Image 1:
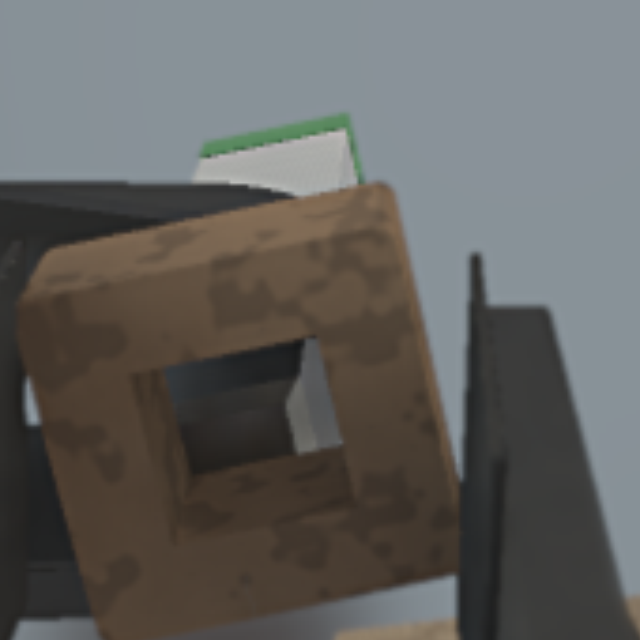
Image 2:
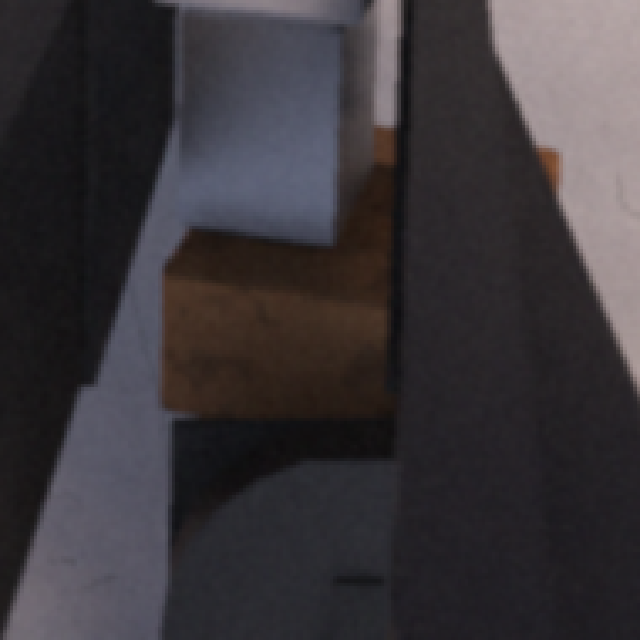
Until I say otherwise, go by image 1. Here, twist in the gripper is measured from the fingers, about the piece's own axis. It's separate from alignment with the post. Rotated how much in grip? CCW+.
+14°

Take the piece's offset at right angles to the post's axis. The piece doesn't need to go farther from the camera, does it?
Yes, it does.

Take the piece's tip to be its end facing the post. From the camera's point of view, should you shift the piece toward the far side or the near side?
The far side

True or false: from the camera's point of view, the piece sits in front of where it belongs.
True
